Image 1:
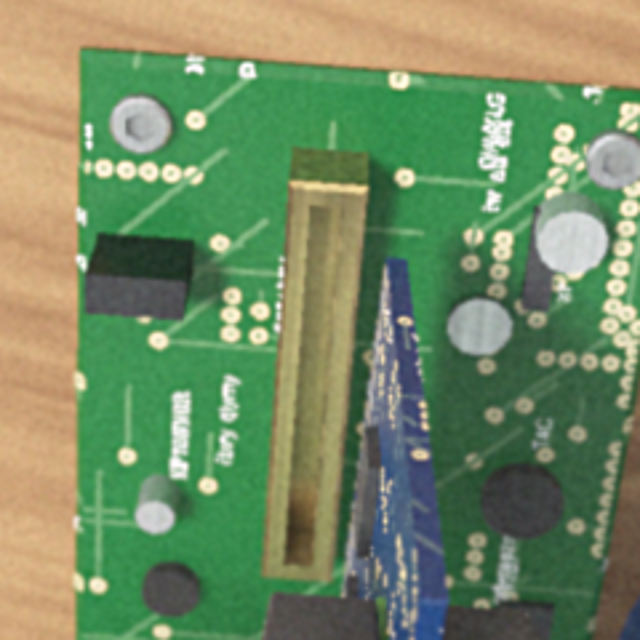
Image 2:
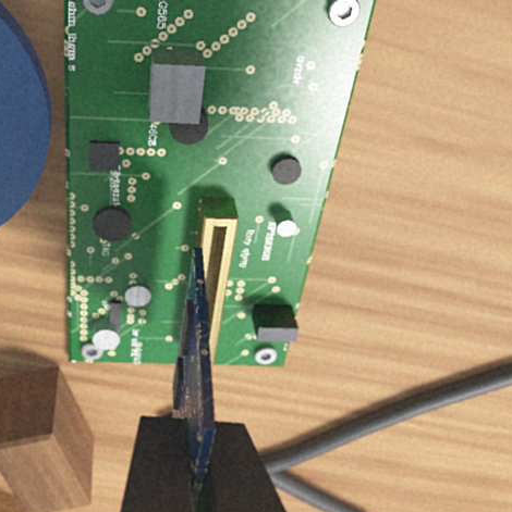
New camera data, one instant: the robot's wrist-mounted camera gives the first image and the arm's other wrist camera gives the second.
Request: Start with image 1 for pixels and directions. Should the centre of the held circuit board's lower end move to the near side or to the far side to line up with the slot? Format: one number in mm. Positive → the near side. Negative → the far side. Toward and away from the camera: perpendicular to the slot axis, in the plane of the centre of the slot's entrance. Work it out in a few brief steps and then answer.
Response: Image 1: leading end at (371, 444), slot at (311, 396)
Image 2: leading end at (186, 319), slot at (209, 299)
Let g be the gap along the axis, d the offset away from image 1's camera, and s the offset to the right in image 1
s ≈ 5.1 mm
In image 1 it looks 3.6 mm out along the axis: 0.54 g + 0.84 d - 0.03 s = 3.6
In image 2 it looks 3.2 mm out along the axis: 0.66 g - 0.74 d - 0.13 s = 3.2
Solving: g = 6.3 mm, d = 0.4 mm
Answer: 0.4

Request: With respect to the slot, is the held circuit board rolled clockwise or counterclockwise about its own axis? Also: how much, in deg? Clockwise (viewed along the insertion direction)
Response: Clockwise, 2 degrees

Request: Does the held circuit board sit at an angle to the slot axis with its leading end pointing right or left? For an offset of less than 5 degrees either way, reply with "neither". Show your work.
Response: Leading end at (371, 444)
10 mm back along its center line: (376, 519)
If it were straight, that would be at (370, 518)
The difference has a component of 5.9 px right
At about 13.07 px/mm, that's 5.9 / 13.07 = 0.5 mm
Its tail end leans asin(0.5 / 10) = 3° that way, so its leading end points left
Answer: neither

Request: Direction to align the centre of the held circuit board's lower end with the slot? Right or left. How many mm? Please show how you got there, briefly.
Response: Leading end at (371, 444), slot at (311, 396)
Gap along the axis ≈ 6.3 mm
Pushed straight in, it lands at (371, 402)
Its miss has a component of 60.4 px right
Scale that way ≈ 11.77 px/mm
Offset = 60.4 / 11.77 = 5.1 mm
Answer: Left, 5.1 mm
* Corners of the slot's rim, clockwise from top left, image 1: (309, 205), (342, 207), (312, 567), (283, 564)
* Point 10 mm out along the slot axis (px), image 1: (306, 464)
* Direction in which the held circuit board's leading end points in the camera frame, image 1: [0.01, -0.45, 0.89]
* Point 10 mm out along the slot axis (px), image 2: (214, 334)
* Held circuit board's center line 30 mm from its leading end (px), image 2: (190, 445)
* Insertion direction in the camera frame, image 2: [-0.02, -0.61, 0.79]
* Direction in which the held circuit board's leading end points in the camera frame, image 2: [0.02, -0.61, 0.79]
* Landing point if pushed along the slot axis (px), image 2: (184, 298)
